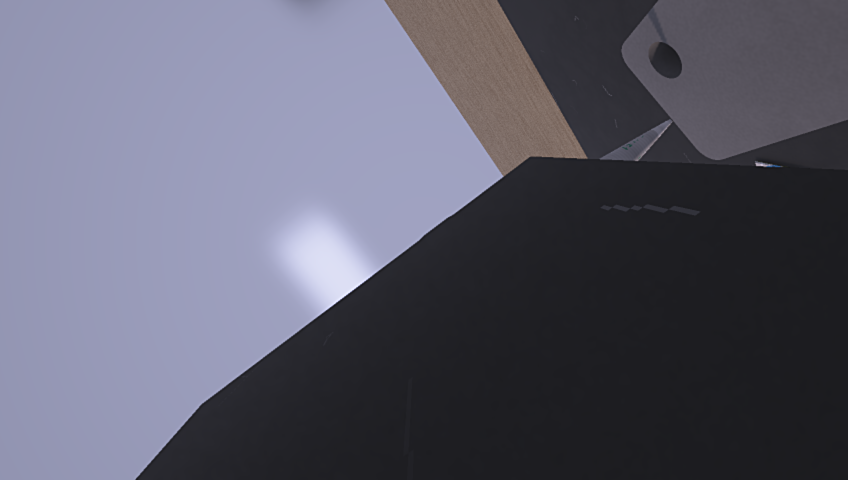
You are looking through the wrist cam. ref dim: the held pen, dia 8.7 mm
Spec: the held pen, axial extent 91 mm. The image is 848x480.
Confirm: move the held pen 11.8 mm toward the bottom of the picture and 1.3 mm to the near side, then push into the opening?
Not yet. That move goes the wrong way. Swing the held pen's tail end 4 deg to the far side, pivoting on its leading end. Shift the held pen 11.8 mm toward the top of the picture and 1.3 mm to the near side. Then push it straight in.
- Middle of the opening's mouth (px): (664, 60)
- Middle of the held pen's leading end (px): (670, 120)
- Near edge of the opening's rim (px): (675, 50)
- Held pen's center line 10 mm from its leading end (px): (636, 148)
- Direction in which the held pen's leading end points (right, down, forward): [0.78, -0.63, 0.00]
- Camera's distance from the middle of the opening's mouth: 11.6 cm
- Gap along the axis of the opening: 6.8 mm
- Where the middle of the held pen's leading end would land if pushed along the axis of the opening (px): (695, 102)
